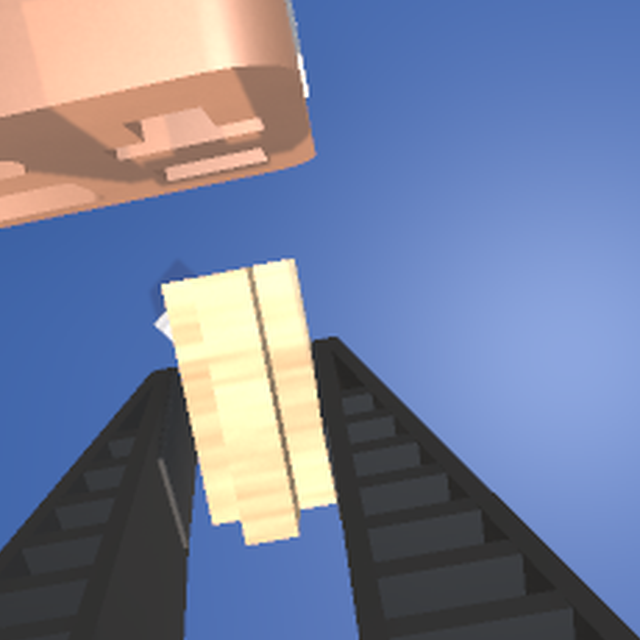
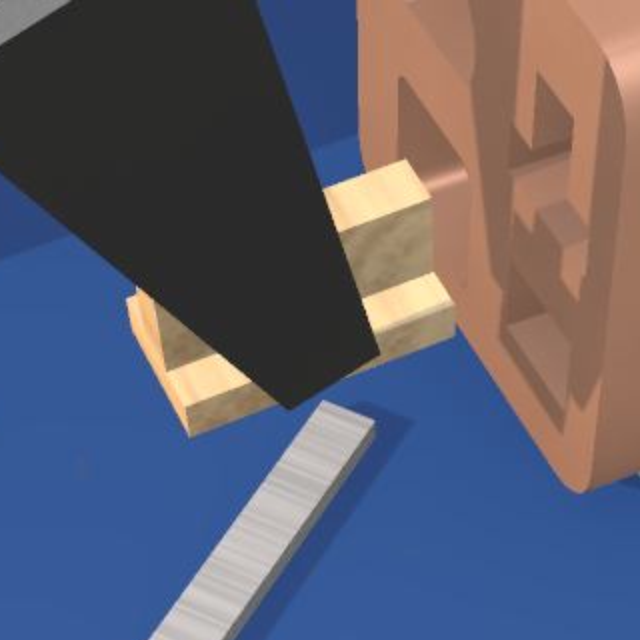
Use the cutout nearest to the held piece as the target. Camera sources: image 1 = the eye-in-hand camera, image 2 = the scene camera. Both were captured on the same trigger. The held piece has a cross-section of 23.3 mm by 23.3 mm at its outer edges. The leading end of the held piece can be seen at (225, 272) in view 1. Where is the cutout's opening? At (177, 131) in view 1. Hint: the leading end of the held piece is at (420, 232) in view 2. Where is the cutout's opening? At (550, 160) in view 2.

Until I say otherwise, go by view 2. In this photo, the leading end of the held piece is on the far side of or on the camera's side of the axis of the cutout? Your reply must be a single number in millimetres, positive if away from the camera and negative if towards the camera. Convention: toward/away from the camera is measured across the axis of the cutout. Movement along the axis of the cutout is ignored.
0
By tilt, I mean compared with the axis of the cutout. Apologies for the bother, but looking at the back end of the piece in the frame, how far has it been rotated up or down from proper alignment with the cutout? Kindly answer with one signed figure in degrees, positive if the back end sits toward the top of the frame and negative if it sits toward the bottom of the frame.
-2°
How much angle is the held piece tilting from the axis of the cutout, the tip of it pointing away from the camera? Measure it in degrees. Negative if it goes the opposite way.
-2
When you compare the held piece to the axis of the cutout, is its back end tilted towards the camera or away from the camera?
away
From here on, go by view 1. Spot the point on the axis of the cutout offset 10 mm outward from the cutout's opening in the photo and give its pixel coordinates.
(189, 193)
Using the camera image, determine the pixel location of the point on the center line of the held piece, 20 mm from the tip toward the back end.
(248, 388)
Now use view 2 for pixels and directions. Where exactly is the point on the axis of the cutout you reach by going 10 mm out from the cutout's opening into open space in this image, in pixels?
(491, 179)
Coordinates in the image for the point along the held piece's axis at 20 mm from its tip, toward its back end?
(299, 277)
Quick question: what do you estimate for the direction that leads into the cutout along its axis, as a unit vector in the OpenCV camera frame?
[0.90, -0.34, 0.27]
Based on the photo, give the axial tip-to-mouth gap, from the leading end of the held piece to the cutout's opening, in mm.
23
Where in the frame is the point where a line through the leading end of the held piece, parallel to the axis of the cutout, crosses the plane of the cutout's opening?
(557, 187)
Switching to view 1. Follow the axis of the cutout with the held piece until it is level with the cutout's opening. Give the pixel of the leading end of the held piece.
(197, 131)
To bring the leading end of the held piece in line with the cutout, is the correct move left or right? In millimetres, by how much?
3 mm left
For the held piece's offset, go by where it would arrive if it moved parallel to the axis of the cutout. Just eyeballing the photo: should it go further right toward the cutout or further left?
It should go further left.
